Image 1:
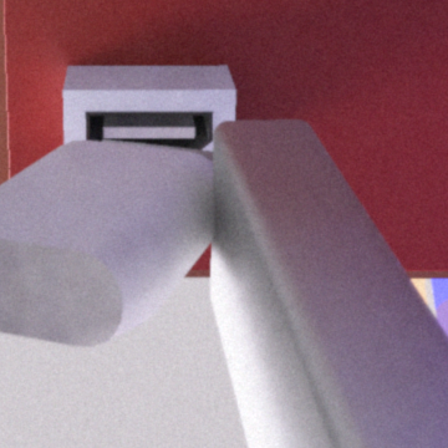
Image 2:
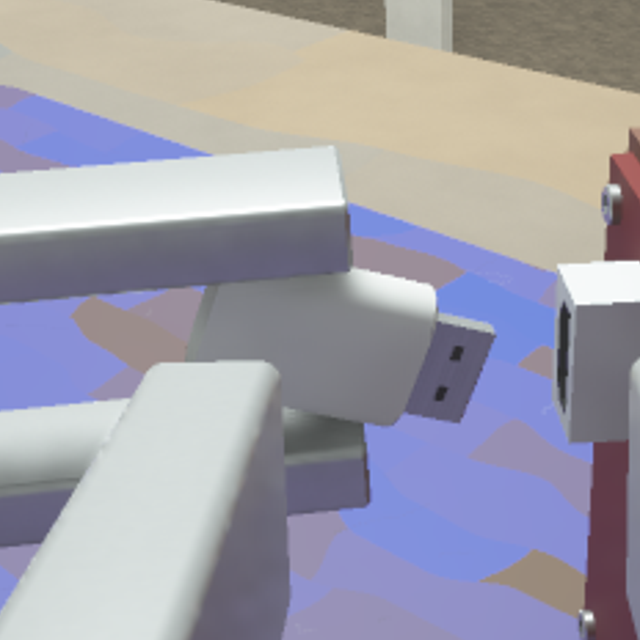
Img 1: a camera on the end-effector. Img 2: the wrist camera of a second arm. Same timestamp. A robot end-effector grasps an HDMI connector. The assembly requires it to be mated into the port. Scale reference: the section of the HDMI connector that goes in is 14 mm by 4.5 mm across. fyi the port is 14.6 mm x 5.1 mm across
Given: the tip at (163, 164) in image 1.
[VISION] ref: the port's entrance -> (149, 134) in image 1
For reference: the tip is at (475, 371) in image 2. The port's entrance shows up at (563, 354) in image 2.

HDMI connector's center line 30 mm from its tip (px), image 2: (255, 324)
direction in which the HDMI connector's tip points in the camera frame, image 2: [0.92, 0.22, 0.33]
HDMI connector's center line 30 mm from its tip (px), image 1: (56, 260)
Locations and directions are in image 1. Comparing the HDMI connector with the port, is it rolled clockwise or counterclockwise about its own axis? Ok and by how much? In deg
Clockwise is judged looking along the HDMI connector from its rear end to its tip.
0°
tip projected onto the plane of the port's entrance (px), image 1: (159, 130)
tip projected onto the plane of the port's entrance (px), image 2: (563, 365)
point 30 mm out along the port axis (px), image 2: (336, 369)
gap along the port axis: 12 mm
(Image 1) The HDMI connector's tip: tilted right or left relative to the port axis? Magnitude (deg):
right, 19°
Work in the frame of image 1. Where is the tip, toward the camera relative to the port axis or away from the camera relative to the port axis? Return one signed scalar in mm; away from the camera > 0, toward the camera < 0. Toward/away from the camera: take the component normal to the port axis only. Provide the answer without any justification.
0
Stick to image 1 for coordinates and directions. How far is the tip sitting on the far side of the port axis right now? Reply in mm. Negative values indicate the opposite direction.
0
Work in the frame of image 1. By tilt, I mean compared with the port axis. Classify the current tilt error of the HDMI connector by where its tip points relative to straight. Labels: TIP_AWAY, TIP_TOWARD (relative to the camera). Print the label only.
TIP_AWAY
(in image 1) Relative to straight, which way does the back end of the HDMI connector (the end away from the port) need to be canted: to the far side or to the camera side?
Far side
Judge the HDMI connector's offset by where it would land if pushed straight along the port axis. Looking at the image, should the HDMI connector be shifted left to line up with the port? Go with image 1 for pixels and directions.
Yes
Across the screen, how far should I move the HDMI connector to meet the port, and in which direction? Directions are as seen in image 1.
1 mm to the left
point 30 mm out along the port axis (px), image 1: (155, 238)
